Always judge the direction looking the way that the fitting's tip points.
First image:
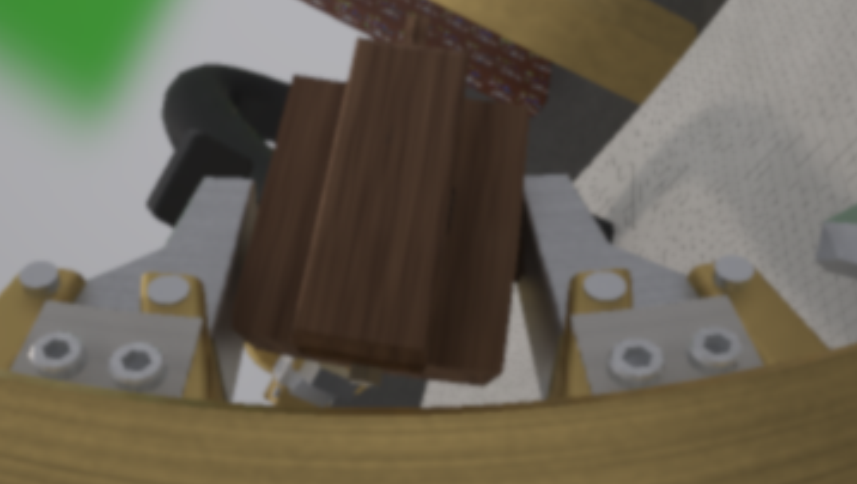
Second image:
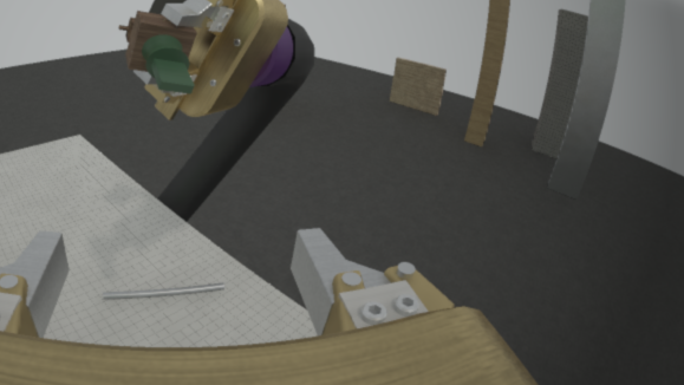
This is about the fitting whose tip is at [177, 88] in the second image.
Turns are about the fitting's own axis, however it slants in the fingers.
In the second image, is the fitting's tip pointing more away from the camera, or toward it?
toward
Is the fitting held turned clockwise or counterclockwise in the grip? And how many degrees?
clockwise, 10°
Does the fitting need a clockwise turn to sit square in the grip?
no
